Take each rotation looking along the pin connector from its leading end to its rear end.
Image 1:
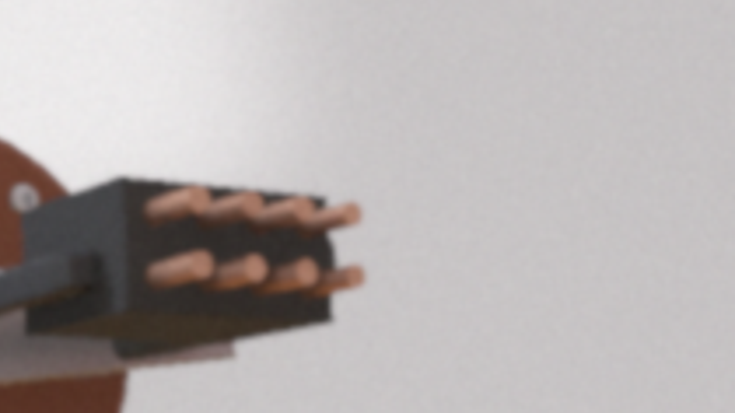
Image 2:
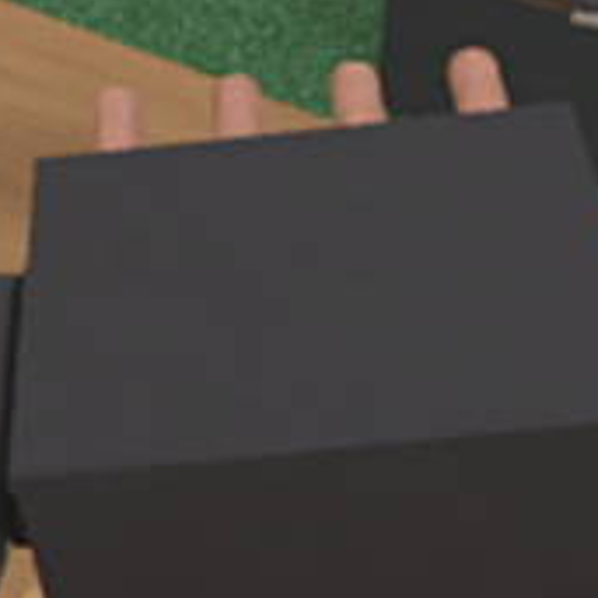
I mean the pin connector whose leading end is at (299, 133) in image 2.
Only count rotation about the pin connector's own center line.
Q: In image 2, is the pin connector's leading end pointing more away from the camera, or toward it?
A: Away
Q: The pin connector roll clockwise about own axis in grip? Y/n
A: Yes
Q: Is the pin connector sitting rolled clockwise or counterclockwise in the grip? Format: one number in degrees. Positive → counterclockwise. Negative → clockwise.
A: -7
